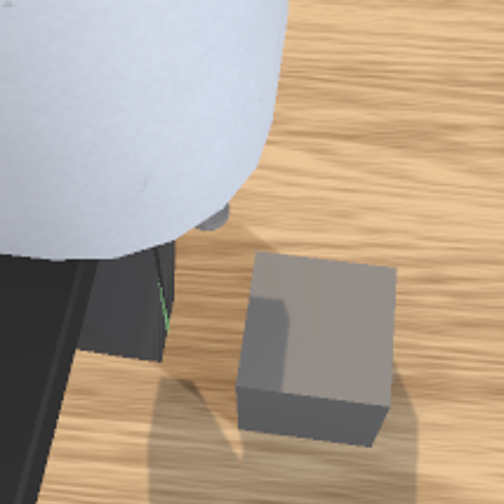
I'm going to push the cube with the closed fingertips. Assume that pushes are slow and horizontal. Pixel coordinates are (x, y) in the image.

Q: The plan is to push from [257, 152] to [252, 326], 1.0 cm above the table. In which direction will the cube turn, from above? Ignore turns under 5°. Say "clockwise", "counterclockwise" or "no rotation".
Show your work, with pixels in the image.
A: In the image, it goes mostly down.
The center of mass is at [314, 351]. Projected to the push's height, it's at [313, 358].
The push's line passes left of the center of mass.
Pushing down, left of the center of mass, turns it counterclockwise.
Answer: counterclockwise
